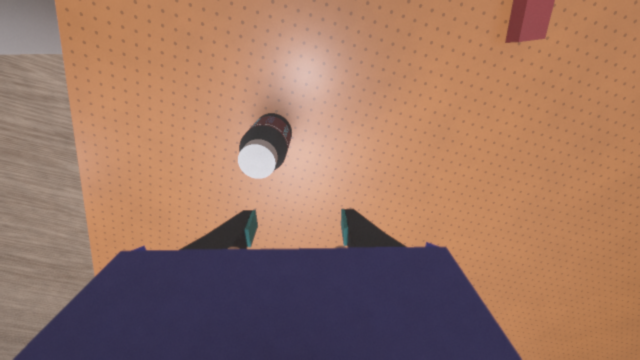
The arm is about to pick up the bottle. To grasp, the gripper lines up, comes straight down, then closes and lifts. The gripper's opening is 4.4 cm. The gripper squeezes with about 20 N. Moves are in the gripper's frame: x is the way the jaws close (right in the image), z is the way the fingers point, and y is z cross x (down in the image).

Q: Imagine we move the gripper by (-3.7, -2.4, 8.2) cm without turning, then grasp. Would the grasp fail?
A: Yes.
